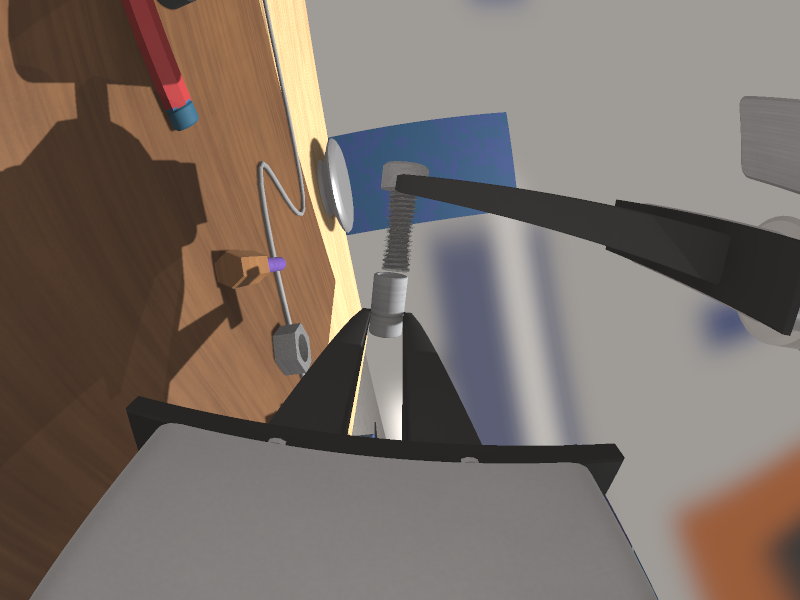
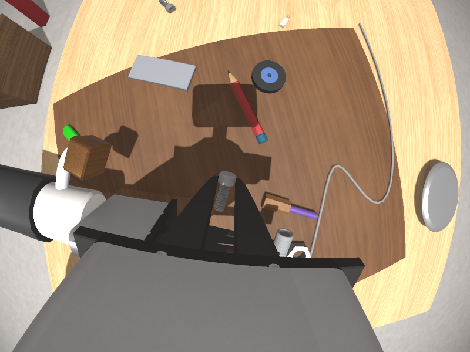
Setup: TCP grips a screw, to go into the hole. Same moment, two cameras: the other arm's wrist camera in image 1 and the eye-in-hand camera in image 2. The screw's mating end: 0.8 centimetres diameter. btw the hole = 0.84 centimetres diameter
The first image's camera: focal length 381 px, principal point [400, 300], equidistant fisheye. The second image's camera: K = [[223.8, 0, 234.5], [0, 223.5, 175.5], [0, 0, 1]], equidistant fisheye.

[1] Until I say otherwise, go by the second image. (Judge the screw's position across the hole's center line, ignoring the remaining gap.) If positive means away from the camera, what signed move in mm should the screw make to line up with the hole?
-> +11.6 mm
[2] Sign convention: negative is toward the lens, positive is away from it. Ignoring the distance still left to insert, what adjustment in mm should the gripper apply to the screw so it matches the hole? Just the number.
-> 11.6
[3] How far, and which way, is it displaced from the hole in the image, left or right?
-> 55.2 mm left
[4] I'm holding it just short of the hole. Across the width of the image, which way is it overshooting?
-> To the left.
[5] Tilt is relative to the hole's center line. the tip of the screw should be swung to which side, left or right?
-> right
